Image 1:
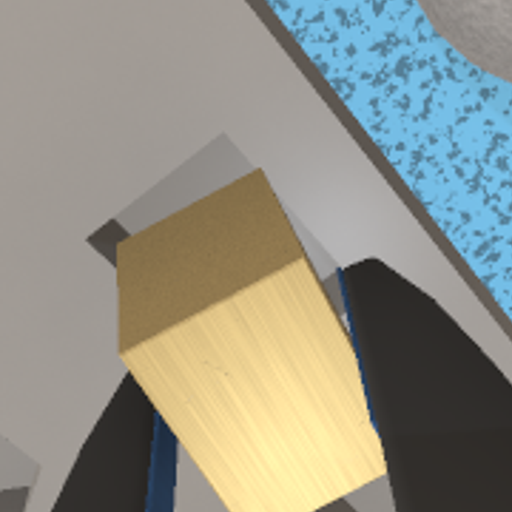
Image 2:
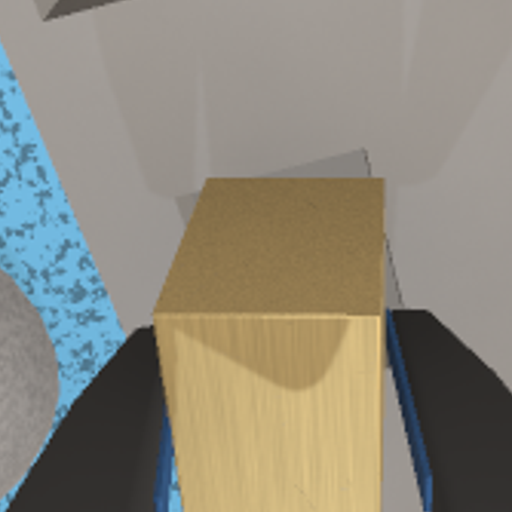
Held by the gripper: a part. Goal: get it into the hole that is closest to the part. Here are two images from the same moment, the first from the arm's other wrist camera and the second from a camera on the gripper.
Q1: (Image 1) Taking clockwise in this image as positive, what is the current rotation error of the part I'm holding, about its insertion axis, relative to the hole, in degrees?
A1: +12°
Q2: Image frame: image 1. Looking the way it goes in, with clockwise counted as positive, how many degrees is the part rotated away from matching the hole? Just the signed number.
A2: +12
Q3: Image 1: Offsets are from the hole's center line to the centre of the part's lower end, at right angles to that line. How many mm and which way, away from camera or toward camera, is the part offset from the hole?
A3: 2 mm away from the camera.
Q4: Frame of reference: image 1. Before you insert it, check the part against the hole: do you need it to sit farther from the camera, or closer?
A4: Closer
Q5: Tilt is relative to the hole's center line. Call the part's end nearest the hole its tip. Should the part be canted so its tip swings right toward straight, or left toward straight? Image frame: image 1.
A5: Right
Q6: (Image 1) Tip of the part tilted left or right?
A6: Left
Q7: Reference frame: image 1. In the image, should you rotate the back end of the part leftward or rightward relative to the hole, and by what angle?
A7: Leftward, 6°
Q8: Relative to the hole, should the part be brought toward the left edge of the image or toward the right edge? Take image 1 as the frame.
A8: It should be brought toward the left edge.
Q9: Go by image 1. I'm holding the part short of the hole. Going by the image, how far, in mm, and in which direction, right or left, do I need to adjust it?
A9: 1 mm, left
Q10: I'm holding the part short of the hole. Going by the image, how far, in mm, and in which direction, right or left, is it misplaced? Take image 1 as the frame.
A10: 1 mm, right
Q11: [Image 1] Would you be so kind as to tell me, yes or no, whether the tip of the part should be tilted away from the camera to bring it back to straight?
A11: No
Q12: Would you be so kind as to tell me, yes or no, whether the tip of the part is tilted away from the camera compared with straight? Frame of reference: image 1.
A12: Yes
